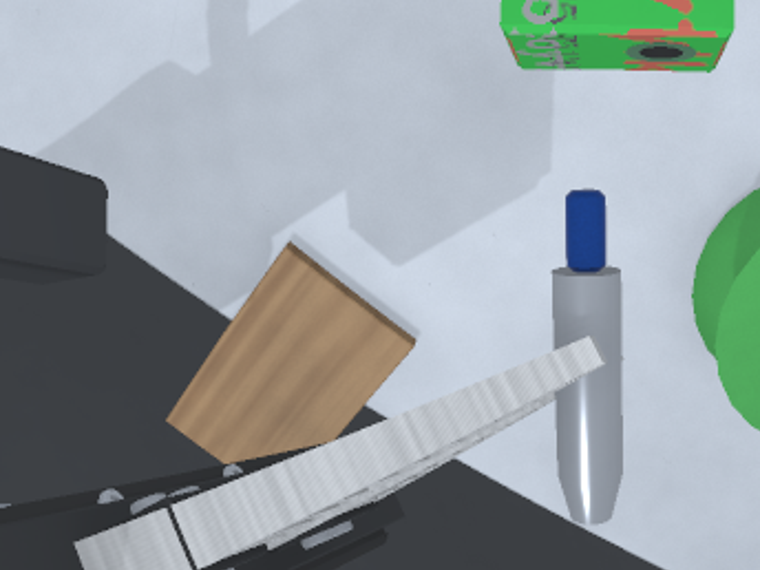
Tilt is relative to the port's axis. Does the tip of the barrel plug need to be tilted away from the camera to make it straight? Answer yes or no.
yes
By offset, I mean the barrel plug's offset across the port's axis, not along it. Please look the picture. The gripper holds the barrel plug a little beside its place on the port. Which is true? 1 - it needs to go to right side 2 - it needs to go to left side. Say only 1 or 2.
1
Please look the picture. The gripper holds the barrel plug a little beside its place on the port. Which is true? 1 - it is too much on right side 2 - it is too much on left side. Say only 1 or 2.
2
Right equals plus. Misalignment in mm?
-10.0 mm
